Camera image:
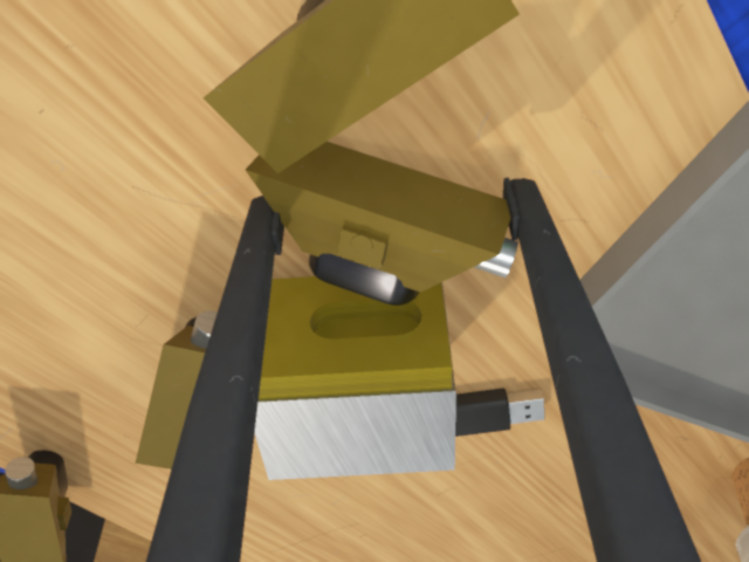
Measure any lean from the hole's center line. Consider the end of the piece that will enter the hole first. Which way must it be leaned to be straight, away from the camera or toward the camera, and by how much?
Away from the camera, 2°

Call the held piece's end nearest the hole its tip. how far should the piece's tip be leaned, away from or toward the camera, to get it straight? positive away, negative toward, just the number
+2°

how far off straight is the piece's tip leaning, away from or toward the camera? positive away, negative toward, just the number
-2°

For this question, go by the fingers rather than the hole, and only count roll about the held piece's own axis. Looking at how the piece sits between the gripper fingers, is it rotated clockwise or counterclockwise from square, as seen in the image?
Clockwise

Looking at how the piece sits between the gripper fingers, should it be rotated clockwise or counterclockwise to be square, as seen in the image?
Counterclockwise

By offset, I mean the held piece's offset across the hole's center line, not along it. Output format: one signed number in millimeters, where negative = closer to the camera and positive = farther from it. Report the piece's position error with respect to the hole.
1

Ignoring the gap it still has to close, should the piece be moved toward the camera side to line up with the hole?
Yes

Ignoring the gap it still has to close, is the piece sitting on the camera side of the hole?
No

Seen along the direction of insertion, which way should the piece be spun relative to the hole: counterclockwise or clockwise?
It should be spun counterclockwise.

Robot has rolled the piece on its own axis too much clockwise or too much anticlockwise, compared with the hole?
clockwise

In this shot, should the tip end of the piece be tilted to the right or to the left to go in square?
It should be tilted to the right.

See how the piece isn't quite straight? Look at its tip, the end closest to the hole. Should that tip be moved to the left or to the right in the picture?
Right
